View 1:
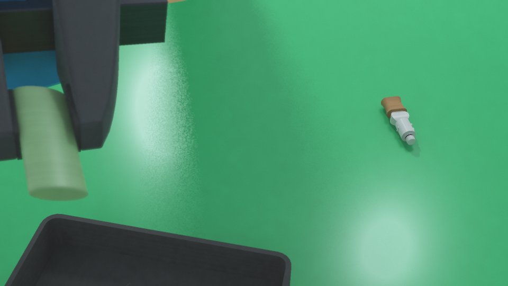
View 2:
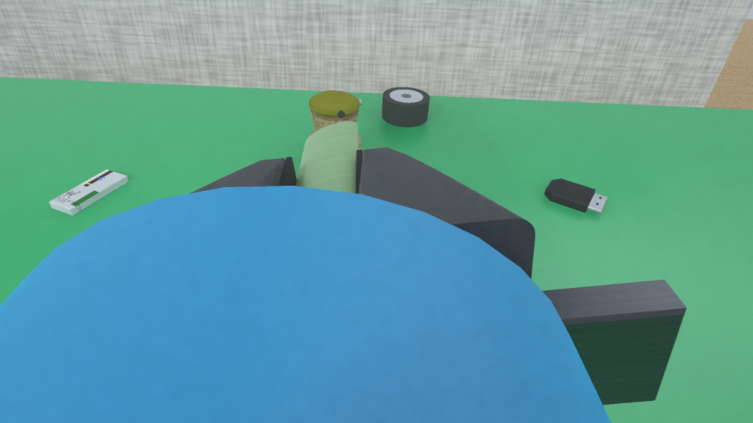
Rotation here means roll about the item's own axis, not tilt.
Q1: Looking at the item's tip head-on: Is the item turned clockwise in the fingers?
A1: Yes
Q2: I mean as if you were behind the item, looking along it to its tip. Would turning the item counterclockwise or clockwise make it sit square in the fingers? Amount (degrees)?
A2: Clockwise, 17°
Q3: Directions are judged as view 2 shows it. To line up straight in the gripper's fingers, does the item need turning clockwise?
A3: Yes
